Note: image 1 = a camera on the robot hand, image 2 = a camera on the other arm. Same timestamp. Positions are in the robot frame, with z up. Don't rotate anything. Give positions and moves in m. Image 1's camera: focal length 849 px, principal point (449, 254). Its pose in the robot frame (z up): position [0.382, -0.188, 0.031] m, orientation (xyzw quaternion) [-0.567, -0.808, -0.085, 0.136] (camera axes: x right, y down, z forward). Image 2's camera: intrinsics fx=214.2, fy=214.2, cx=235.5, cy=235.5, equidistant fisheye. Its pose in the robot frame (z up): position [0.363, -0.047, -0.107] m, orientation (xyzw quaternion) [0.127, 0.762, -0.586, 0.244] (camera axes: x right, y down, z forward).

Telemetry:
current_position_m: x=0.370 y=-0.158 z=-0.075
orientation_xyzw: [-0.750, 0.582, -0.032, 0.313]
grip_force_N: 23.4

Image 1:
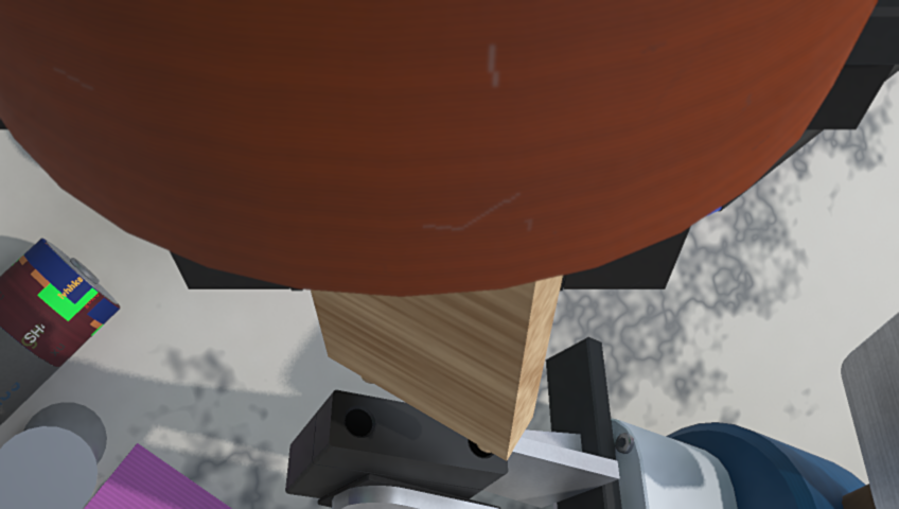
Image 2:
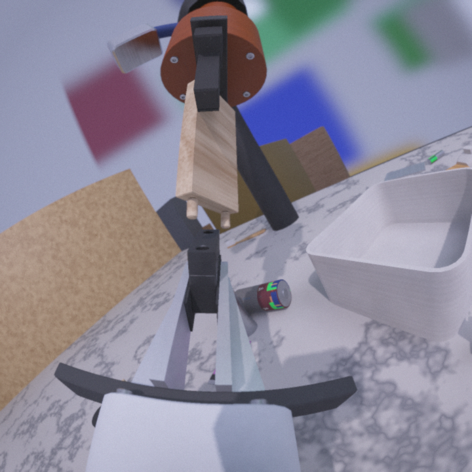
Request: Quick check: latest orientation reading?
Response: [-0.750, 0.582, -0.032, 0.313]
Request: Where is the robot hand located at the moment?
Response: x=0.370 y=-0.158 z=-0.075
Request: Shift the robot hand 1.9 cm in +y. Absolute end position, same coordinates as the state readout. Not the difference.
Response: x=0.370 y=-0.139 z=-0.075
